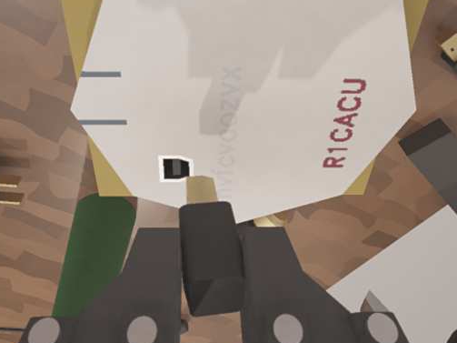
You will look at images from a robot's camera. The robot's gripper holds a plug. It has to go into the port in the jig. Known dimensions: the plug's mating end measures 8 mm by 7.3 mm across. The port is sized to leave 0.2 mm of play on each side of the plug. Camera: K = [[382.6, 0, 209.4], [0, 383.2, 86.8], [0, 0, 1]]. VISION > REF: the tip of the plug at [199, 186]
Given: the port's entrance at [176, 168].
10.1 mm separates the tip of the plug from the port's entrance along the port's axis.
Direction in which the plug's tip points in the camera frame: [-0.13, -0.44, 0.89]
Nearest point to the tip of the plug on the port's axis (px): [174, 195]
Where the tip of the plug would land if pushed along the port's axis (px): [199, 160]
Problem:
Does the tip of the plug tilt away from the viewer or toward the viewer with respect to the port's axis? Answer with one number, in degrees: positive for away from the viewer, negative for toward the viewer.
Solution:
+6
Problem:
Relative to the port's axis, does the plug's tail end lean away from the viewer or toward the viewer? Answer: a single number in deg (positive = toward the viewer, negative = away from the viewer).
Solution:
+6
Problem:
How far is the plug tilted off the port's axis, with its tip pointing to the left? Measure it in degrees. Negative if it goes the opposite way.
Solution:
+6
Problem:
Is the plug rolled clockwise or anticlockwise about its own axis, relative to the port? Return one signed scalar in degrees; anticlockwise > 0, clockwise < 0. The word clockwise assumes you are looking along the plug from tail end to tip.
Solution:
0
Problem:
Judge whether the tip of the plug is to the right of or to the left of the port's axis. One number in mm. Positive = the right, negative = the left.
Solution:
+6.6
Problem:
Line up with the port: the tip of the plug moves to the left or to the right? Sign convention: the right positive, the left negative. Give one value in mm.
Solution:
-6.6
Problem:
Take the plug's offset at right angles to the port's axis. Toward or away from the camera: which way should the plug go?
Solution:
Away from the camera
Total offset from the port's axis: 7.5 mm
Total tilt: 9°
